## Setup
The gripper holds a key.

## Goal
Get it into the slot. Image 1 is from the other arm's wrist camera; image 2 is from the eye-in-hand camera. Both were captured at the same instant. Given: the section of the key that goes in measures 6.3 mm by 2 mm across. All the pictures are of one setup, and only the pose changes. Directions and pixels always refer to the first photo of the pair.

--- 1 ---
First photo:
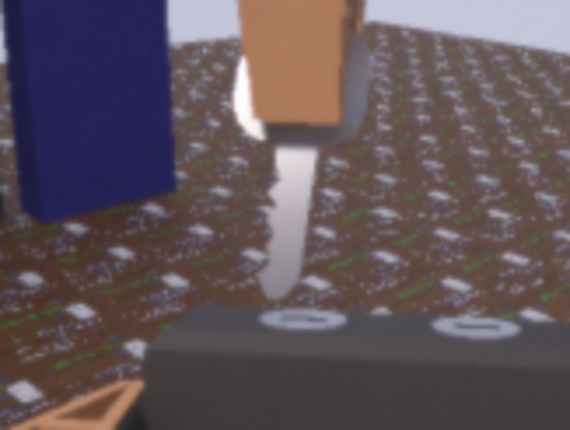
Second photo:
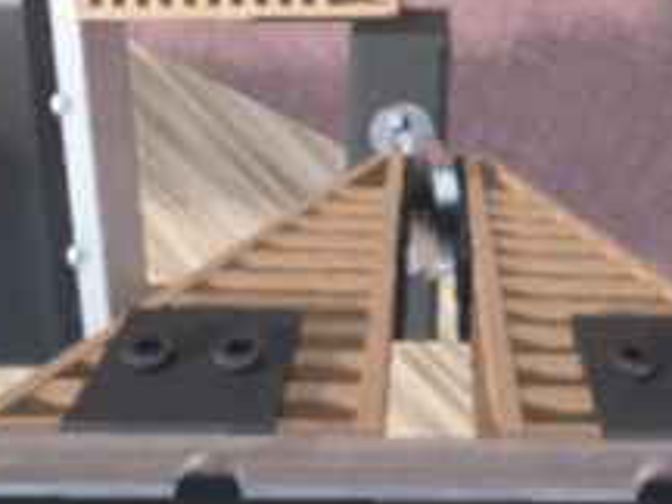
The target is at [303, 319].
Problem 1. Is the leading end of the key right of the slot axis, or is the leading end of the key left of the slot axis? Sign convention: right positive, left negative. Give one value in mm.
-4.2

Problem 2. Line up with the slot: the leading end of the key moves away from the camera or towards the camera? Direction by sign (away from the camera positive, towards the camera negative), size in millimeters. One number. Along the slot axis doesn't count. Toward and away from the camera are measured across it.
1.6

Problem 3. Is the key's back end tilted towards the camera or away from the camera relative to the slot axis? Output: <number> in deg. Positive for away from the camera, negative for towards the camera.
13

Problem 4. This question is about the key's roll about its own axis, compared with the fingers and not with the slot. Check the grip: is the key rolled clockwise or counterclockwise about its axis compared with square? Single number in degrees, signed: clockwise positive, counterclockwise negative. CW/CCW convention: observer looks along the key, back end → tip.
1

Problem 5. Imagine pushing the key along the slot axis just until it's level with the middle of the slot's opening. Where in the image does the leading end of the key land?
[273, 321]

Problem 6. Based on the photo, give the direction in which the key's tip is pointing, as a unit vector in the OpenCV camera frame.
[-0.11, 0.98, -0.18]

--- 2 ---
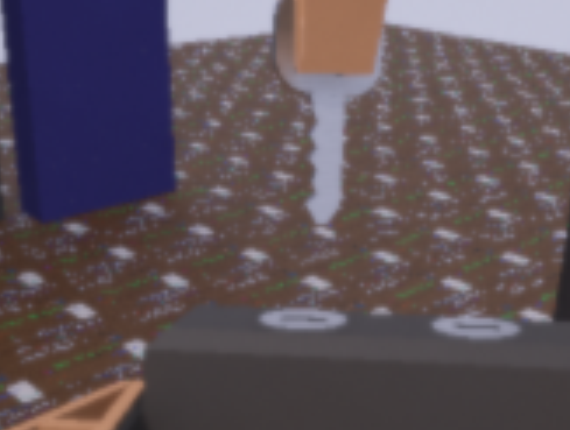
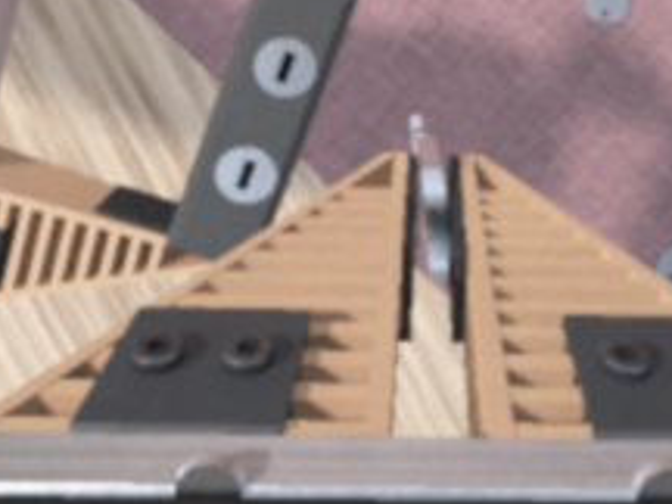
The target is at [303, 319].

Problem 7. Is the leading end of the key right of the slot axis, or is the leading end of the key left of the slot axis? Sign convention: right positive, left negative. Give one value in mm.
2.0

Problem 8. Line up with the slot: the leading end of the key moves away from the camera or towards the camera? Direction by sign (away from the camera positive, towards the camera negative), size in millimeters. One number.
-26.9

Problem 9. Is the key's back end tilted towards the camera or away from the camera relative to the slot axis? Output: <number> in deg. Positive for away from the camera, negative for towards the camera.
4

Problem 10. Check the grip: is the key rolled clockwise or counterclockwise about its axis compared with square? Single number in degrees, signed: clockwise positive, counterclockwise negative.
-6

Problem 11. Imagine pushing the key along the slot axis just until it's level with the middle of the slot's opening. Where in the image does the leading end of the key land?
[317, 284]

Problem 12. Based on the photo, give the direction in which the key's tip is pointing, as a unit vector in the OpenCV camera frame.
[-0.05, 1.00, 0.00]

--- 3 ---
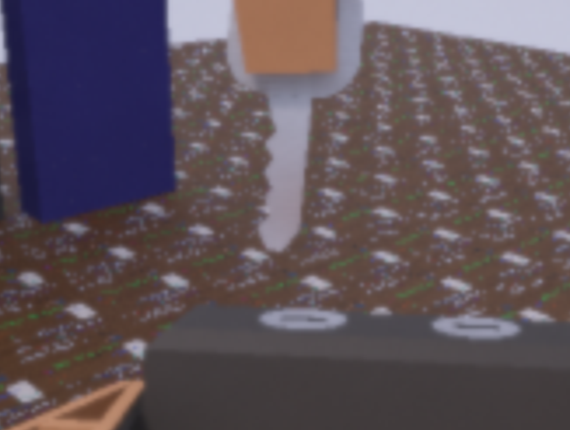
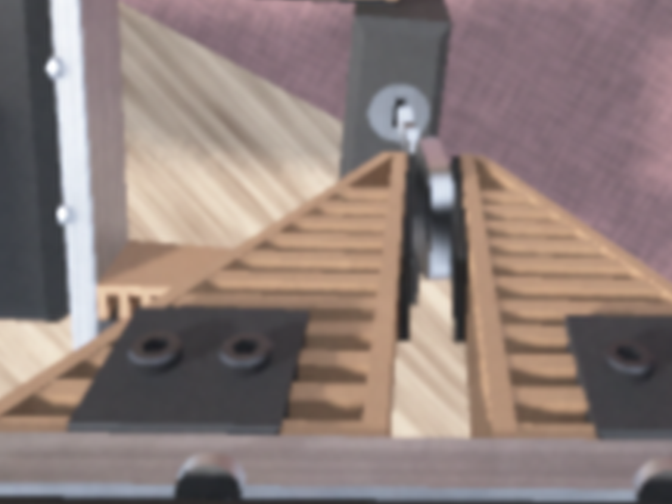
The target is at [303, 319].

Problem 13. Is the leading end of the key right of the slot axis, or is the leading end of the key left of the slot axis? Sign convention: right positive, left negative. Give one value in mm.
-4.3

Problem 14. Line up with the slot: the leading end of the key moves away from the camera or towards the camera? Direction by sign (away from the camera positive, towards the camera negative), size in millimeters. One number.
-0.6

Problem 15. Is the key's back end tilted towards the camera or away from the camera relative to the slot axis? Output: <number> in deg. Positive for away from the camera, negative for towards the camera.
6

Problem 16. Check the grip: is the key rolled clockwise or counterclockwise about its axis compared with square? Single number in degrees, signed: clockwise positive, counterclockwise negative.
1

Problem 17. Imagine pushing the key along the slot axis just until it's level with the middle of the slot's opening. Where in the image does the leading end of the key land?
[273, 317]

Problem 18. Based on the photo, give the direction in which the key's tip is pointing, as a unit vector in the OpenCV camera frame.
[-0.09, 0.99, -0.05]

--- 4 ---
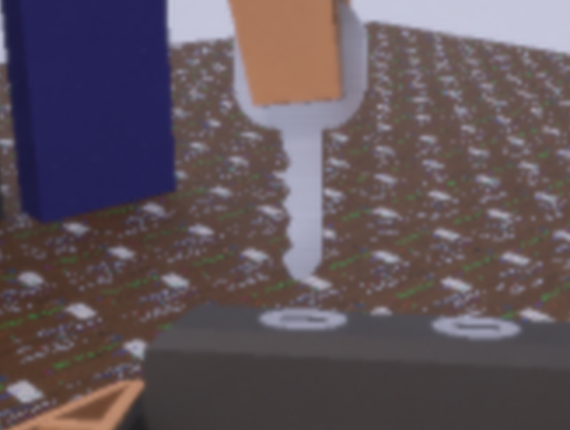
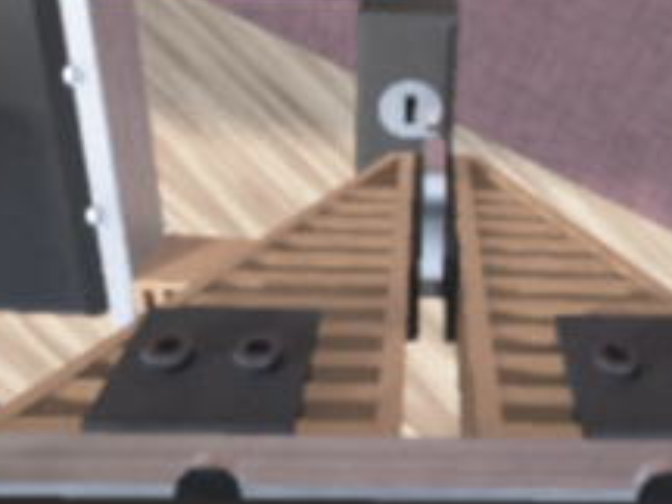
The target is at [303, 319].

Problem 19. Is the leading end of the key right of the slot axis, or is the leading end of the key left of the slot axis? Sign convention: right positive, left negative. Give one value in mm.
-0.4

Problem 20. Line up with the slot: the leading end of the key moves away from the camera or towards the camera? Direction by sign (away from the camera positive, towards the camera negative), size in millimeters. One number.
-4.2

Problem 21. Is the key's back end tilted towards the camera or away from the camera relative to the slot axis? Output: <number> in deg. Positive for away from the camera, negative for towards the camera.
1

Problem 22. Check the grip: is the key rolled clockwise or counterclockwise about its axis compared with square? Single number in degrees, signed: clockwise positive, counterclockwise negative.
0

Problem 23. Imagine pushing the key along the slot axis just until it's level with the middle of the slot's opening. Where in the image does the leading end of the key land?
[300, 312]

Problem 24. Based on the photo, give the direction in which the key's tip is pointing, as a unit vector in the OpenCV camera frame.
[0.00, 1.00, 0.05]

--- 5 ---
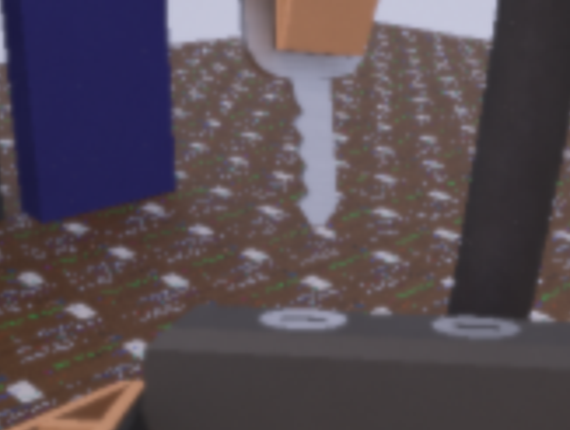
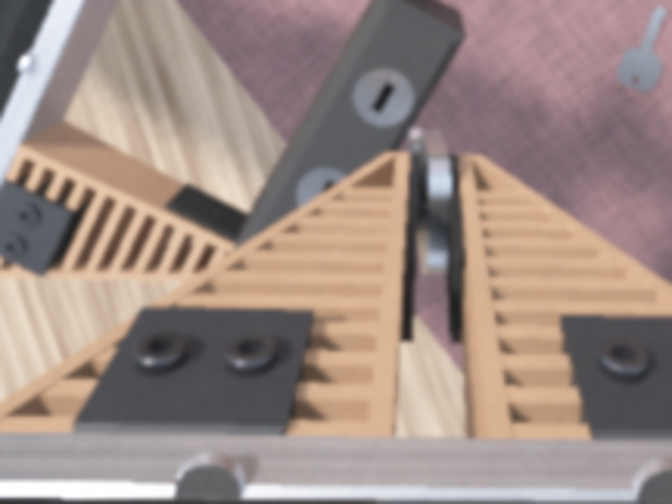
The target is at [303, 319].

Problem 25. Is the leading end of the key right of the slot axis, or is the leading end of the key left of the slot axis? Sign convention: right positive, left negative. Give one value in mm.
1.3

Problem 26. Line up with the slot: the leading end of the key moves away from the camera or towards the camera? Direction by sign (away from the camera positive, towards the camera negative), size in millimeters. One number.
-7.2

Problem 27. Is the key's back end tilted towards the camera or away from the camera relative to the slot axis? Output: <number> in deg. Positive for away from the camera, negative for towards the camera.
3

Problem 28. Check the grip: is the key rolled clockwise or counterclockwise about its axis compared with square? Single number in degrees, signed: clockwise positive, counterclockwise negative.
0

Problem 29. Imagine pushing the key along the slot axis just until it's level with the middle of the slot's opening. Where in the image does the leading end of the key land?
[313, 308]

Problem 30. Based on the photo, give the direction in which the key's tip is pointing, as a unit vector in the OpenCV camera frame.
[0.05, 1.00, 0.01]
